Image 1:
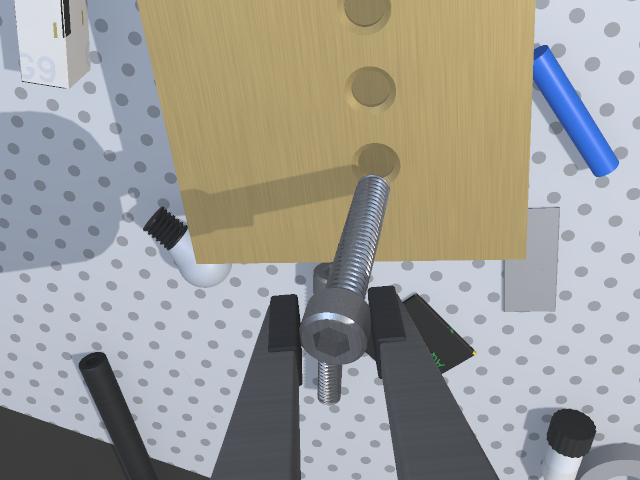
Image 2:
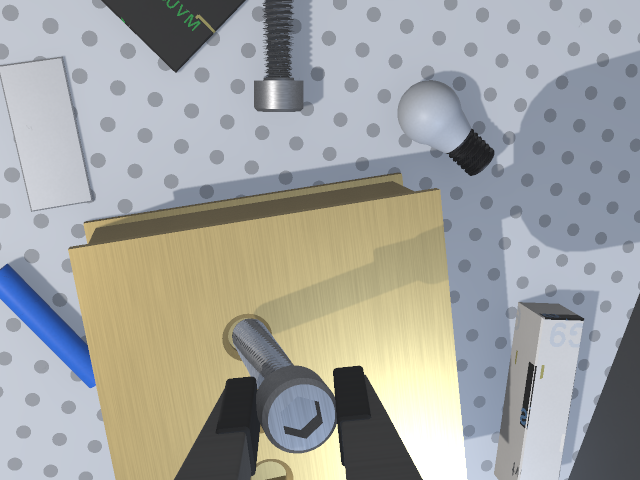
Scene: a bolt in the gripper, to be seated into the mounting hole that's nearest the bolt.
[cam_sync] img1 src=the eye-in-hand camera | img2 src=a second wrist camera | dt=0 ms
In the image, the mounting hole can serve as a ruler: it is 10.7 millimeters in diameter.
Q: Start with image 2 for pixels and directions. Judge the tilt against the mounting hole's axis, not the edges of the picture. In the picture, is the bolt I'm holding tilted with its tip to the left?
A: Yes
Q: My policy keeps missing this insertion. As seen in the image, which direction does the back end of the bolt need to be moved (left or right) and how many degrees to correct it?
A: Left, 4 degrees
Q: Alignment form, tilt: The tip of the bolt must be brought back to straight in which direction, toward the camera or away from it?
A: The tip must be brought back 3° toward the camera.
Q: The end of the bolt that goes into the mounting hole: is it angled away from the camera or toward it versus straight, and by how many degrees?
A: Away from the camera, 3°
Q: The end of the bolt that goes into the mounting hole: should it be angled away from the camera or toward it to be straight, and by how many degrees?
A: Toward the camera, 3°
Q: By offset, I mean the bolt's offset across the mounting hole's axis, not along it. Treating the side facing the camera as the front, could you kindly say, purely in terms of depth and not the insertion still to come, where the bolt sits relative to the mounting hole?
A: In front of it
